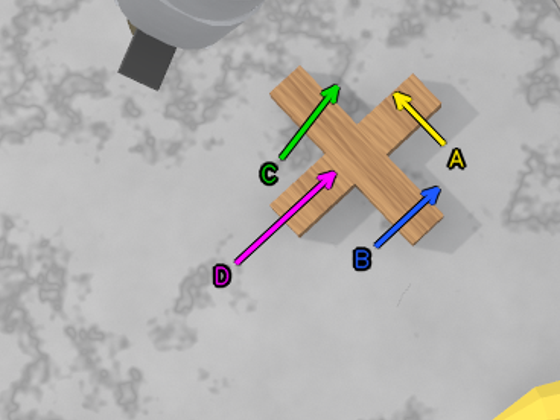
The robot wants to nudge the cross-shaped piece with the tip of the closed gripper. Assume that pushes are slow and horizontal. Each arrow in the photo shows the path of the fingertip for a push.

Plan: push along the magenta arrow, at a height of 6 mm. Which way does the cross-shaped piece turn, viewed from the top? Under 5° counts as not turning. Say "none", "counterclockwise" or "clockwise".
none
